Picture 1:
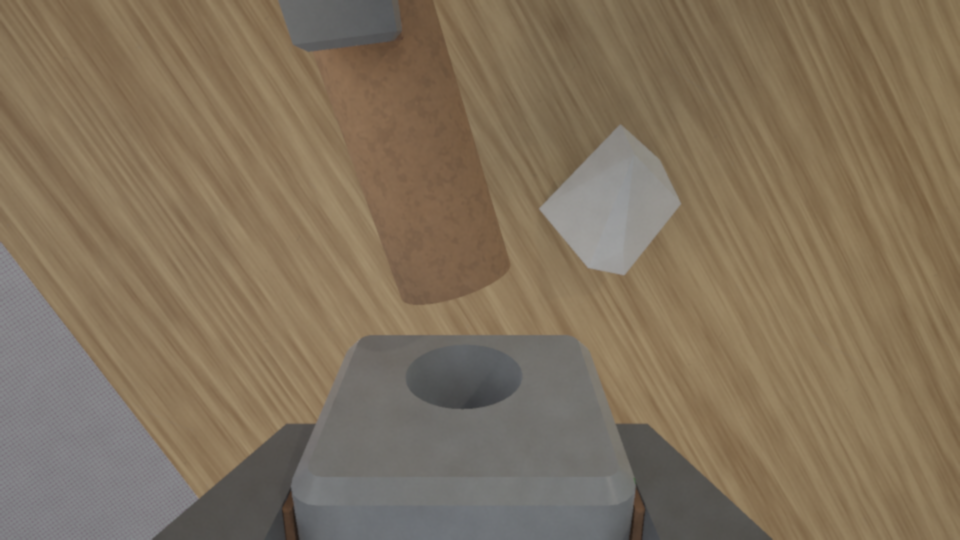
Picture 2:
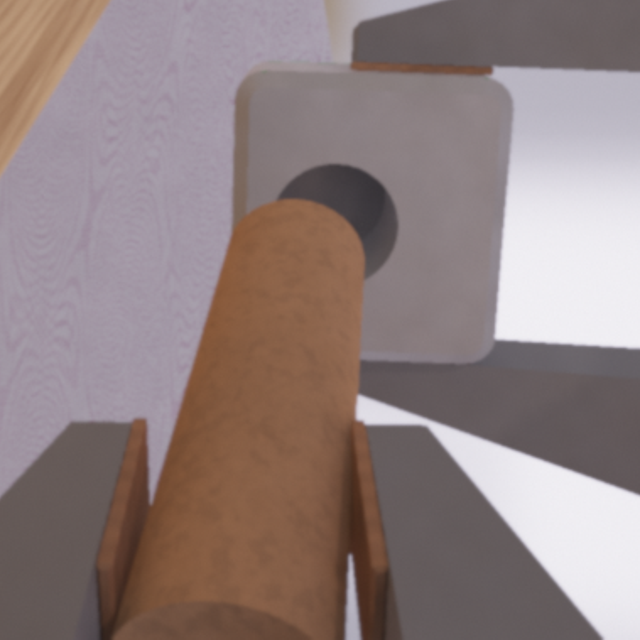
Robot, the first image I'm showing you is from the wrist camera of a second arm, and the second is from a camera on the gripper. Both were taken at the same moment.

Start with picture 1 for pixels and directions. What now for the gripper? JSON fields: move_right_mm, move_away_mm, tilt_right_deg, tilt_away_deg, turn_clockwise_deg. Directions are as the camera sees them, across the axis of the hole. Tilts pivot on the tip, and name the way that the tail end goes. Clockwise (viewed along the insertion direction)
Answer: {"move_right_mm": 1.0, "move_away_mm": -5.3, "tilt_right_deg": 16, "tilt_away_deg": -6, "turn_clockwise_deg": 0}
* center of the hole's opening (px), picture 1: (464, 373)
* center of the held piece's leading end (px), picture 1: (455, 279)
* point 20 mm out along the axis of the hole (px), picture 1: (462, 246)
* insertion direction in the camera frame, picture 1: [0.00, 0.93, 0.38]
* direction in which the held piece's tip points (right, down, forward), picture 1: [0.28, 0.91, 0.29]
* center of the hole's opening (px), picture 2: (334, 226)
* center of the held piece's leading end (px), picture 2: (295, 259)
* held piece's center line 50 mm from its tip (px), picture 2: (235, 609)
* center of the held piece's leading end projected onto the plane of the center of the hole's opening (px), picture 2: (295, 234)
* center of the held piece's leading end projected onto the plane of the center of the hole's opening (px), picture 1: (456, 355)
